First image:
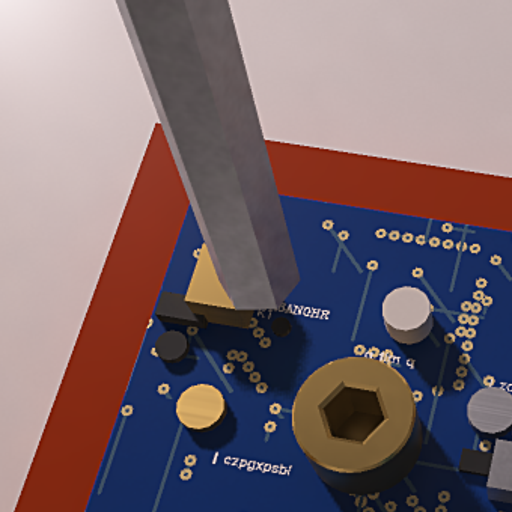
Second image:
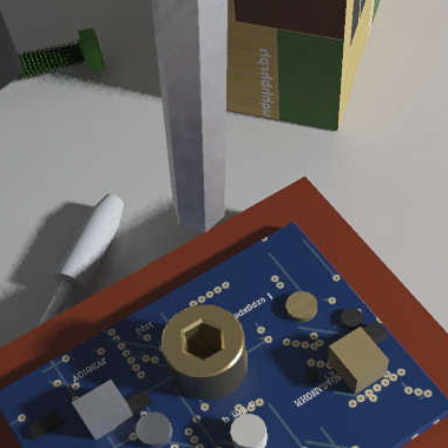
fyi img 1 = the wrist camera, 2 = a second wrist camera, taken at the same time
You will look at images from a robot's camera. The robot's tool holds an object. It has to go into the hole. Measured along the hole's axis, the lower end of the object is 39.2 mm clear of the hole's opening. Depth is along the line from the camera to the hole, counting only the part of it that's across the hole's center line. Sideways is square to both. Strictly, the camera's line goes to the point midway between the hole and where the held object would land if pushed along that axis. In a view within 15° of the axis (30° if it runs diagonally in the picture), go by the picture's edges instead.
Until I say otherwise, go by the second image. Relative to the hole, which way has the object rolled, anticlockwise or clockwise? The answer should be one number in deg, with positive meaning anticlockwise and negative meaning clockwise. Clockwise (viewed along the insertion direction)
+12
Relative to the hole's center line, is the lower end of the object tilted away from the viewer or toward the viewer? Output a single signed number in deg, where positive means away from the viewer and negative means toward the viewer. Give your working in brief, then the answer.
If it were straight, the object would be seen about 40° from end-on
It's seen about 32° from end-on
Its top leans 40 - 32 = 8° toward the viewer, so its lower end points away from the viewer
Answer: +8
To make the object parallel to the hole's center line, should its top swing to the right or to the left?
Left
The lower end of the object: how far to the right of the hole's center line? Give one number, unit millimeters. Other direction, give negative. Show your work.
Lower end at (198, 211), hole at (202, 339)
Gap along the axis ≈ 39.2 mm
Pushed straight in, it lands at (220, 328)
Its miss has a component of 19.5 px to the right
Scale that way ≈ 4.52 px/mm
Offset = 19.5 / 4.52 = 4.3 mm
Answer: +4.3
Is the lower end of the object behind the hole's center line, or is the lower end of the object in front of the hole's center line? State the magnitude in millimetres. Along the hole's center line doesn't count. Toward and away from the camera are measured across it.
1.9 mm behind
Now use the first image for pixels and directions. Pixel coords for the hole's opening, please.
(353, 412)
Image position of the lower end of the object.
(260, 283)
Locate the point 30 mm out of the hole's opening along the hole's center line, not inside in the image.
(316, 324)
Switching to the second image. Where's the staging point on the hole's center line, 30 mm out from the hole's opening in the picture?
(183, 257)
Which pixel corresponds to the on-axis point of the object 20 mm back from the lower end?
(195, 136)
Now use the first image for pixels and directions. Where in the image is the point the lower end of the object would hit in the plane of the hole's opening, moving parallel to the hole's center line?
(322, 408)
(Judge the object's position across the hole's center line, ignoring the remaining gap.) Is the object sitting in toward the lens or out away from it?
out
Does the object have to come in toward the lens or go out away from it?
in
